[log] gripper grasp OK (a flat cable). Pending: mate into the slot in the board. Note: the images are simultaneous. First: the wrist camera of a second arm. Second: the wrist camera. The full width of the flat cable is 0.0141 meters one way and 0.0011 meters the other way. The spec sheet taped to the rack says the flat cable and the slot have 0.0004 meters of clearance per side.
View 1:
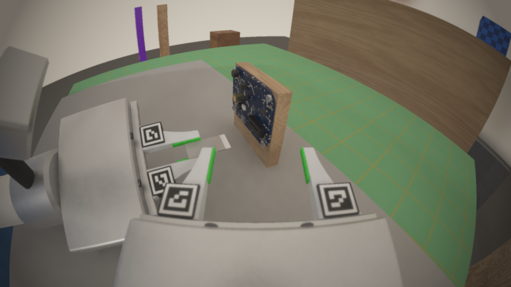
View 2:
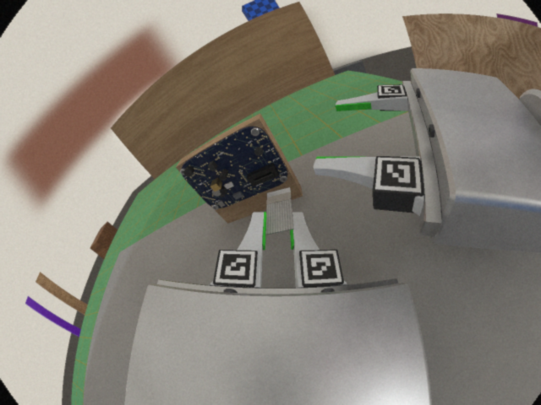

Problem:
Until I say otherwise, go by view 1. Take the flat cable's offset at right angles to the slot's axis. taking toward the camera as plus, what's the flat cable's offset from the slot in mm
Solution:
+14.0 mm
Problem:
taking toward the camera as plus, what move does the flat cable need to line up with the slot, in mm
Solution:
-14.0 mm
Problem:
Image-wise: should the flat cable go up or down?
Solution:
Up
